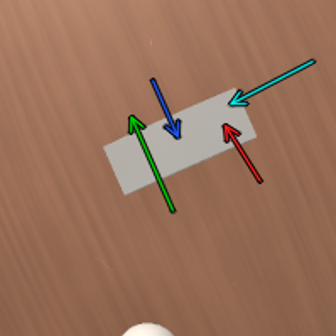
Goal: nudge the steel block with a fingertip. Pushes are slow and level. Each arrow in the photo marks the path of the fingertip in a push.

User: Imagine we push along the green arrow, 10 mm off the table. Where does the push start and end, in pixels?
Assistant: From (173, 210) to (131, 117)

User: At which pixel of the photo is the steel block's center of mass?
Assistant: (180, 142)

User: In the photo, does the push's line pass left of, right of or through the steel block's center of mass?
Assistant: Left of it

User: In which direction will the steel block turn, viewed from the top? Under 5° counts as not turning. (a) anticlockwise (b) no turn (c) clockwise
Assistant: c
